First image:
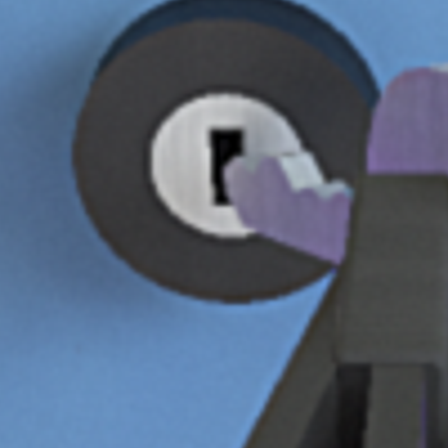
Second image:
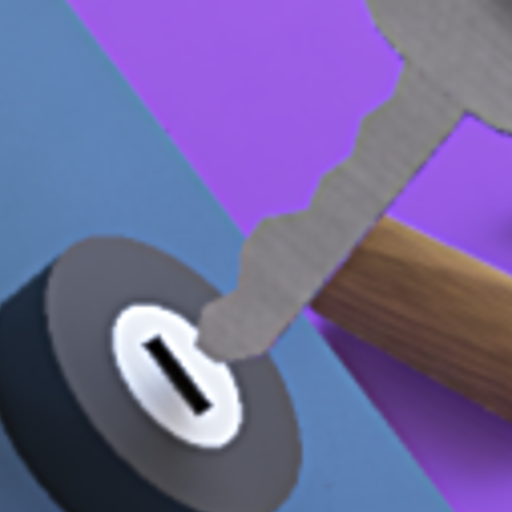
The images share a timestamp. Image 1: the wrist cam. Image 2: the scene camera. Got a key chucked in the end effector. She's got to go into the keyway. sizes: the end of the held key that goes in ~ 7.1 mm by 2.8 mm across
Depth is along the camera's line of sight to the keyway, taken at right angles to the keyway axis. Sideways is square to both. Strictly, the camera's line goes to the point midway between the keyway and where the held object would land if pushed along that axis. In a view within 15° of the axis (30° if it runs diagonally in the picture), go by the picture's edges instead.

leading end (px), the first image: [240, 178]
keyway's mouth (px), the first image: [228, 166]
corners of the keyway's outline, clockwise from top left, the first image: [208, 126], [243, 126], [247, 205], [212, 205]
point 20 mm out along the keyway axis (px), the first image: [202, 269]
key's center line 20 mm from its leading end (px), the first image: [344, 213]
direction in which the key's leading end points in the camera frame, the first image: [-0.49, -0.19, 0.85]
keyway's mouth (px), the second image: [177, 375]
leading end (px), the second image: [204, 355]
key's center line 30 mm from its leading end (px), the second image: [446, 68]
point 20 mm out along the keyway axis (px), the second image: [346, 241]
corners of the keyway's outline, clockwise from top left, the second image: [140, 344], [158, 333], [214, 406], [196, 418]
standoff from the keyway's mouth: 2.4 mm
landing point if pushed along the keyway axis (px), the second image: [185, 371]
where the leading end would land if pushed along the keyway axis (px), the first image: [242, 166]
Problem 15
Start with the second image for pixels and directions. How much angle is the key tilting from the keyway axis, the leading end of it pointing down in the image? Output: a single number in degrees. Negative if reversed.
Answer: 11
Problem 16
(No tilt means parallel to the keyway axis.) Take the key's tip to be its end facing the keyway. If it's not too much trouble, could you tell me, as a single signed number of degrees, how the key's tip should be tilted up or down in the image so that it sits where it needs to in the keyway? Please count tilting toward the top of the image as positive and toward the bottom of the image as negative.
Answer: +11°
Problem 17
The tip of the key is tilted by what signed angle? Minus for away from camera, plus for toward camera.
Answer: +31°
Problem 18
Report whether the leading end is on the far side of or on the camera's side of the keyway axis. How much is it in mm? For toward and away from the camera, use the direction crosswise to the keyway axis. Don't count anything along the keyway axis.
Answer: far side, 1.2 mm
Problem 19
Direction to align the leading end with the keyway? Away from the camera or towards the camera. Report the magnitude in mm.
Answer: towards, 1.2 mm
